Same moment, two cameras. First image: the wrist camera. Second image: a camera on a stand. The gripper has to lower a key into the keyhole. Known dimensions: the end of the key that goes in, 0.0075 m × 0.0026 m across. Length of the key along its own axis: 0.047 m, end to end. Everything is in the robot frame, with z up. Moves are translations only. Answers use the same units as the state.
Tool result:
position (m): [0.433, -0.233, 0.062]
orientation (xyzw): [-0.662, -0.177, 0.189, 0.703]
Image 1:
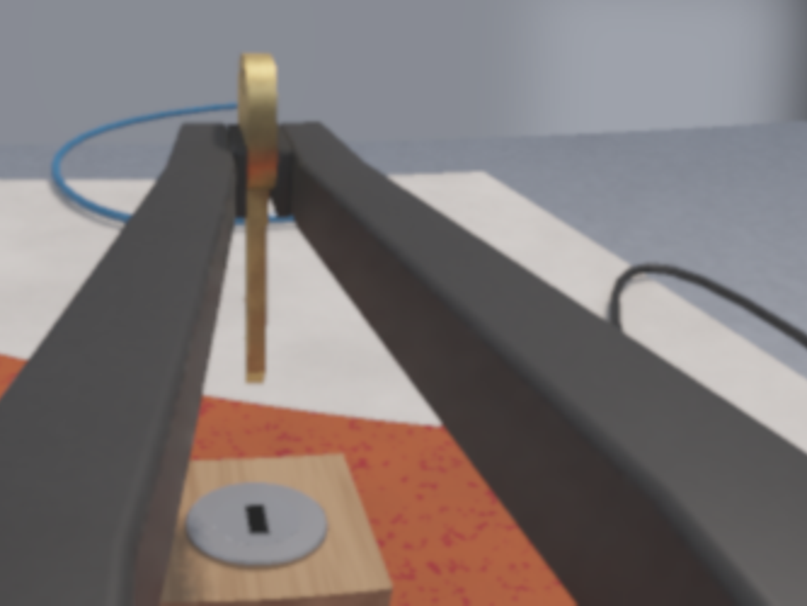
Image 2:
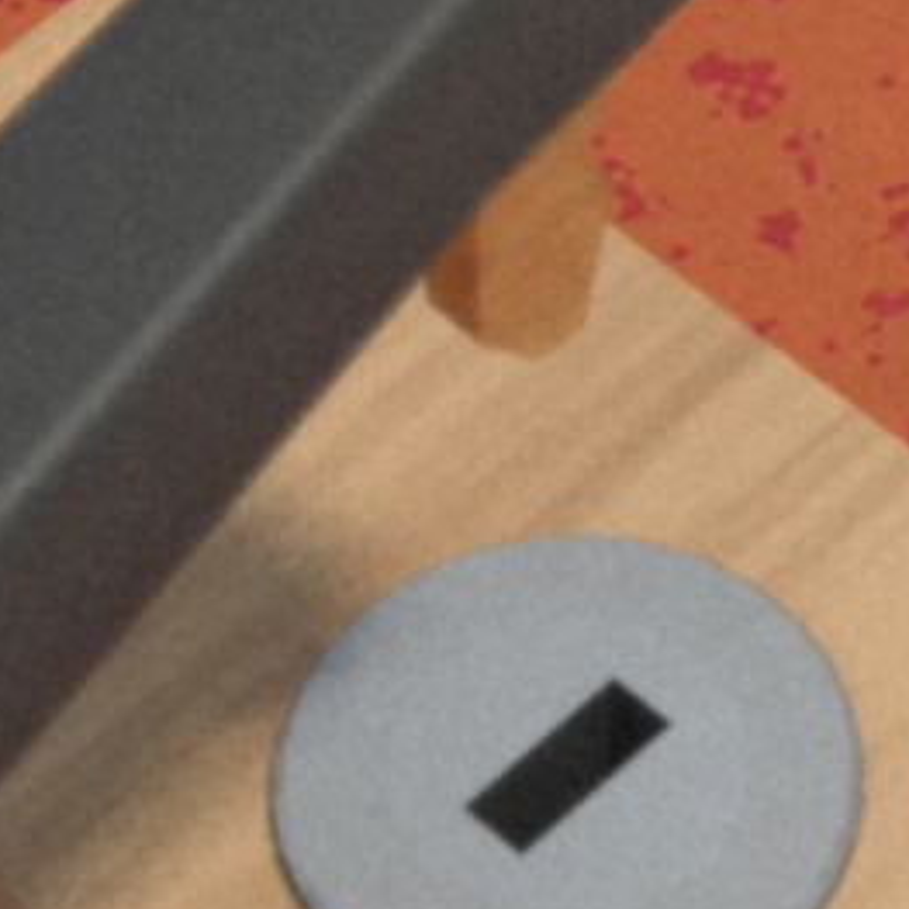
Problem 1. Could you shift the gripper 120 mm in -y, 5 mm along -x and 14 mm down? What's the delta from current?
[-0.005, -0.120, -0.014]
